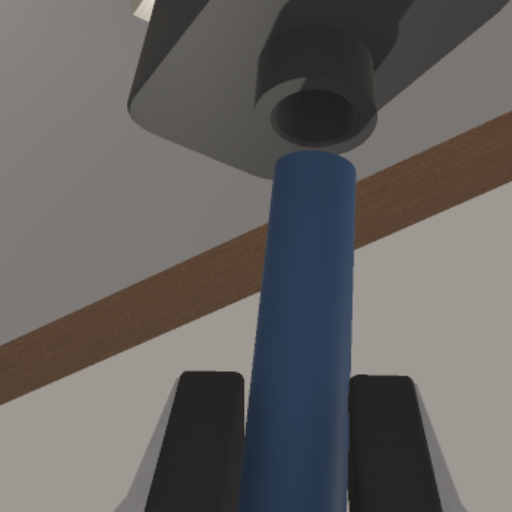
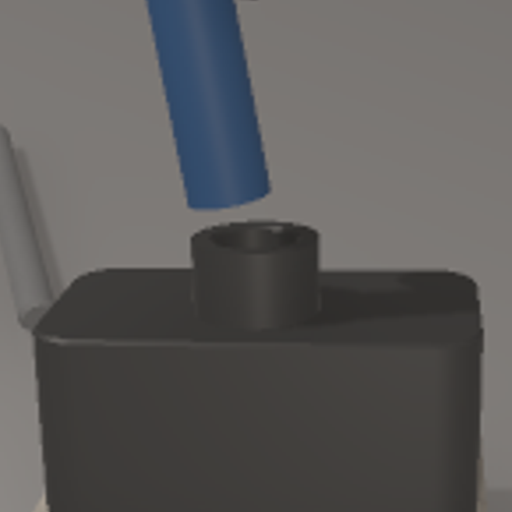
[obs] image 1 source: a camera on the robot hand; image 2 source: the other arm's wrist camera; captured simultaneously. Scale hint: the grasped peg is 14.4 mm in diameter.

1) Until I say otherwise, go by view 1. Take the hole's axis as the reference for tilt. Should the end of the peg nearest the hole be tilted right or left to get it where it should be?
left
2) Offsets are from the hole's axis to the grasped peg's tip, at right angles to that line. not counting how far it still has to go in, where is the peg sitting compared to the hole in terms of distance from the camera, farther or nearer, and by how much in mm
farther, 5 mm
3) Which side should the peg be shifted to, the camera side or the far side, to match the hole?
The camera side, 5 mm.
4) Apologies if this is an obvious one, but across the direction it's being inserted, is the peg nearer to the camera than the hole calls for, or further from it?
further
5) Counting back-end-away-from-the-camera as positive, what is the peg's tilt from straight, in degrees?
8 degrees
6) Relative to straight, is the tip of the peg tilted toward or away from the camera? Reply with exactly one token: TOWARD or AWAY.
TOWARD
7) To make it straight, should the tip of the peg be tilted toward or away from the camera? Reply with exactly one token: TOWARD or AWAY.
AWAY
